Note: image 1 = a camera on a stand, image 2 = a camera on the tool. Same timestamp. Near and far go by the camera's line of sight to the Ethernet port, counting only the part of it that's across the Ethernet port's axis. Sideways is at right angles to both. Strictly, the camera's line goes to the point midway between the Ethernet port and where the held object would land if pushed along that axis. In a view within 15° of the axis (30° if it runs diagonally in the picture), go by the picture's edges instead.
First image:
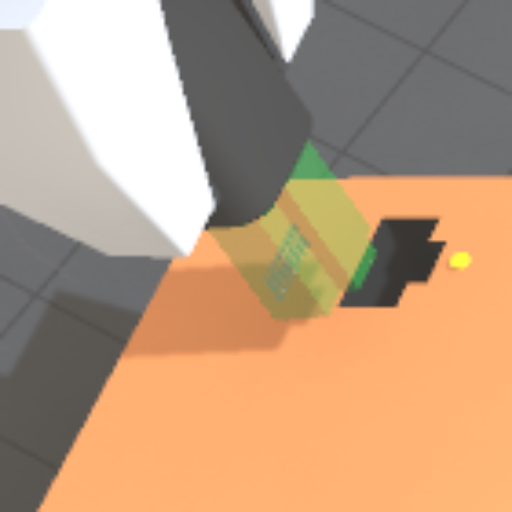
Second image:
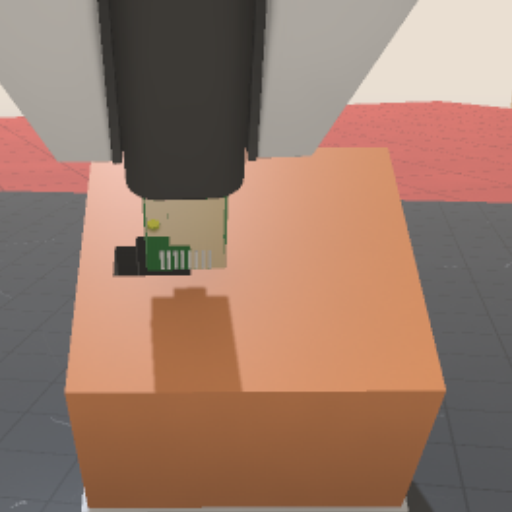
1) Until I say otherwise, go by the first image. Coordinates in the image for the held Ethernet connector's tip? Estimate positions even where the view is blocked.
(324, 275)

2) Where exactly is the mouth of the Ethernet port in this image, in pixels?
(389, 261)

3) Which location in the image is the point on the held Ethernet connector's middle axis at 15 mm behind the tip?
(249, 172)

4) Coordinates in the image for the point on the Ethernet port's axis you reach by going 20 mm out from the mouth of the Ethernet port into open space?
(301, 123)

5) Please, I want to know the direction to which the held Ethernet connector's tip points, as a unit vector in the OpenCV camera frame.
[0.45, 0.63, 0.64]

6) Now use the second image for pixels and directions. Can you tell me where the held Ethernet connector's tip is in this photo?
(185, 254)

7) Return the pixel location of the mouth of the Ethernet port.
(152, 260)

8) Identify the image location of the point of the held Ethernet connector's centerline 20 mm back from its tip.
(184, 140)

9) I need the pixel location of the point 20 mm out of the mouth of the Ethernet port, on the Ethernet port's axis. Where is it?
(146, 146)

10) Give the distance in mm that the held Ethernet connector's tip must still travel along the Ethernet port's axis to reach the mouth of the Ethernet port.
4 mm

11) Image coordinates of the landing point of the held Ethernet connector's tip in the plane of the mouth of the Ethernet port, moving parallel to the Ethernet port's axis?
(186, 274)

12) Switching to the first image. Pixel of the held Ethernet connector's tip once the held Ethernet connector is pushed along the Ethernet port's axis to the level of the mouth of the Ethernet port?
(341, 301)

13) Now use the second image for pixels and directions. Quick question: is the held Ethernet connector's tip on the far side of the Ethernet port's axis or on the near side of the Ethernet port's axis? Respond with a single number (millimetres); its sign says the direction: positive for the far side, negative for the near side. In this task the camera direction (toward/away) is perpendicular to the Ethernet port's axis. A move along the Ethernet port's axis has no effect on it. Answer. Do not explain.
-4

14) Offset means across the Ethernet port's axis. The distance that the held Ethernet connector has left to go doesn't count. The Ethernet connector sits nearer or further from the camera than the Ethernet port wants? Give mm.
Nearer, 4 mm.

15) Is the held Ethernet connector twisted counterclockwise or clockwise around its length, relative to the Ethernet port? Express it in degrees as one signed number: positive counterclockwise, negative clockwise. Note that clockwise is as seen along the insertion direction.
1

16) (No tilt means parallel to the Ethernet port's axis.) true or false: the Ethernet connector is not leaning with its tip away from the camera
false

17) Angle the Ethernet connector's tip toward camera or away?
toward

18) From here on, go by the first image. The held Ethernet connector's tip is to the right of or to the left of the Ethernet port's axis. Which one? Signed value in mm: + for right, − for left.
-6
